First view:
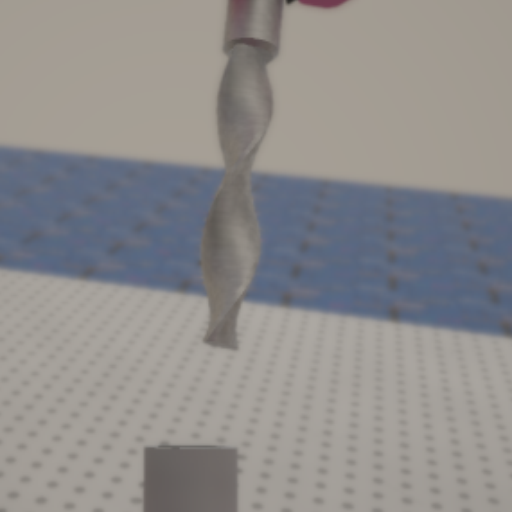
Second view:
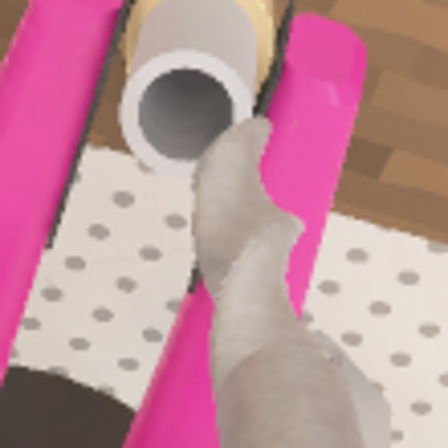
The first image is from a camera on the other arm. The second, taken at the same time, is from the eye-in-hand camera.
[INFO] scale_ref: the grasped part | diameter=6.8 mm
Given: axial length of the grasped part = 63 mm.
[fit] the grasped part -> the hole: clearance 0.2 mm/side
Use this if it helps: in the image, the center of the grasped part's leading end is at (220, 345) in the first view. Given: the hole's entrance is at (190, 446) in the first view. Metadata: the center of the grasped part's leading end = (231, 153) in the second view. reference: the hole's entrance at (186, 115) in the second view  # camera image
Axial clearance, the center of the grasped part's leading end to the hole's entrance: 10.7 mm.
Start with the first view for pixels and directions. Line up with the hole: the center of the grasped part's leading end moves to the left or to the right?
Left
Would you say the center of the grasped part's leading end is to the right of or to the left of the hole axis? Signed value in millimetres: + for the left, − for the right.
-3.2
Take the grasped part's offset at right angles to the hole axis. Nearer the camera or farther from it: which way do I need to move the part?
Nearer the camera.
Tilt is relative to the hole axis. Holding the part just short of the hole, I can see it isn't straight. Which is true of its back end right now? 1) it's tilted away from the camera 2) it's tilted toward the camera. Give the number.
1
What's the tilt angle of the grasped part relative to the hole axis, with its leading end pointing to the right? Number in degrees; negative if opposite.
-5.9
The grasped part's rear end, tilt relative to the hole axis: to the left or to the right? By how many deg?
Right, 5.9 deg
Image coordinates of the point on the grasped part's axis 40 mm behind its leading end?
(254, 14)
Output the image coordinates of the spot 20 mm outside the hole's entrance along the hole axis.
(192, 257)
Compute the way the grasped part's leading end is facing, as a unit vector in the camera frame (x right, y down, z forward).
[-0.11, 0.97, -0.23]
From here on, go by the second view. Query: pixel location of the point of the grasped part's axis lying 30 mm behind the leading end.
(274, 360)
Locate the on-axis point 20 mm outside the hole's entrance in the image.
(168, 223)
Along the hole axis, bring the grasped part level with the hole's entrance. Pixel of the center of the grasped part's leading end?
(236, 101)
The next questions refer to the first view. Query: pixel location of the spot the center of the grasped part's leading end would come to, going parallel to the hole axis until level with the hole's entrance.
(221, 446)
